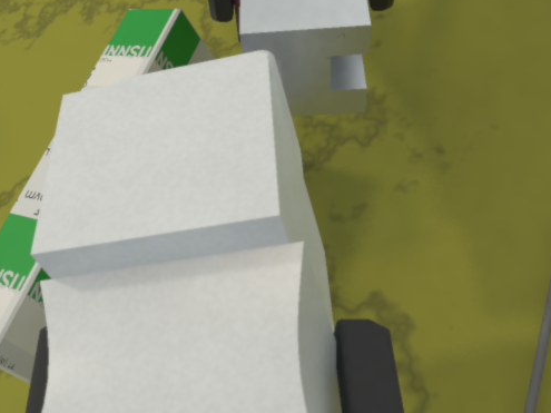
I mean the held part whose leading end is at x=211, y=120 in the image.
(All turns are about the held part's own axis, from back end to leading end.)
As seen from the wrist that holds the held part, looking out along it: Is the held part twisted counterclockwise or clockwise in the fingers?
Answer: counterclockwise
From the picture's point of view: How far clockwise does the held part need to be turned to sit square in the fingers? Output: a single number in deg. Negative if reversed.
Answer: 15.4
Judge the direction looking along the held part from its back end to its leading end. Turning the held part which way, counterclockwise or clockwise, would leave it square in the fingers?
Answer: clockwise
